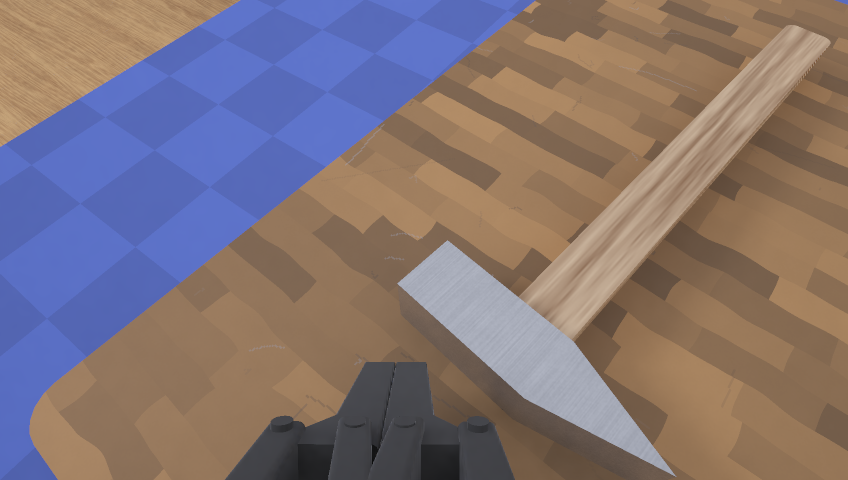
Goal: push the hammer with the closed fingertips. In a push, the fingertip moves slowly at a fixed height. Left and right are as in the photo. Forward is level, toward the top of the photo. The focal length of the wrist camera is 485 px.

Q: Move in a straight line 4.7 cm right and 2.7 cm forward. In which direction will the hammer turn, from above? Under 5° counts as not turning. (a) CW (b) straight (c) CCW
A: b
